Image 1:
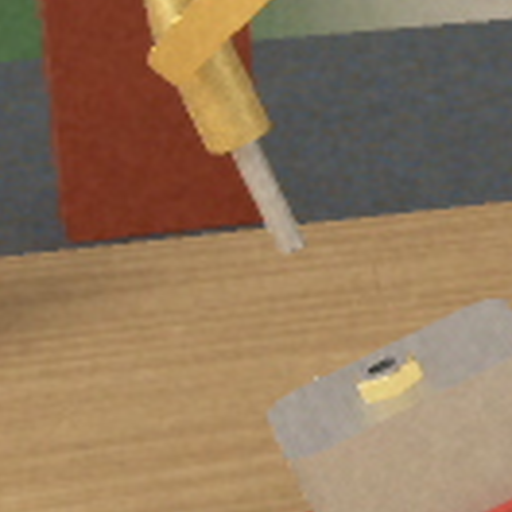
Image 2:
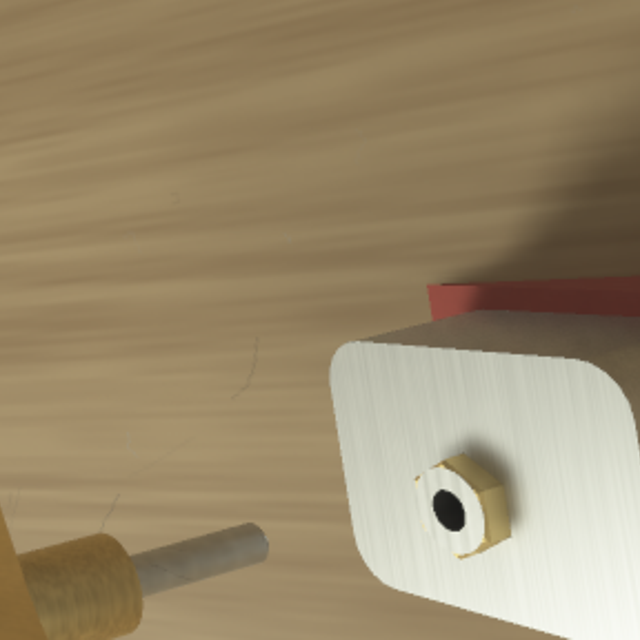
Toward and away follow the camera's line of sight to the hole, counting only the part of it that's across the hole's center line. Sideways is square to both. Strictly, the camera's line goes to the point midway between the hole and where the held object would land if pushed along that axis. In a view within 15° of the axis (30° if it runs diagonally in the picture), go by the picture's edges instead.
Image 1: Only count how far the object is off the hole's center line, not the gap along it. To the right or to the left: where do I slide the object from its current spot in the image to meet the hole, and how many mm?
To the right, 3.9 mm
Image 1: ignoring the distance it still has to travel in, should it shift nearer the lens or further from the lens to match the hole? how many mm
nearer the lens, 1.4 mm
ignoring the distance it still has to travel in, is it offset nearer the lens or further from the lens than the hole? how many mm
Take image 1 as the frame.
further from the lens, 1.4 mm
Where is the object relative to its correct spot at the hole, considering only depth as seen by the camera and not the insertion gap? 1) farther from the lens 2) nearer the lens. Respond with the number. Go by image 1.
1
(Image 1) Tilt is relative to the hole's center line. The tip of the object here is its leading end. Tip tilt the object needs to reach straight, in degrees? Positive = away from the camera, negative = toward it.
+2°
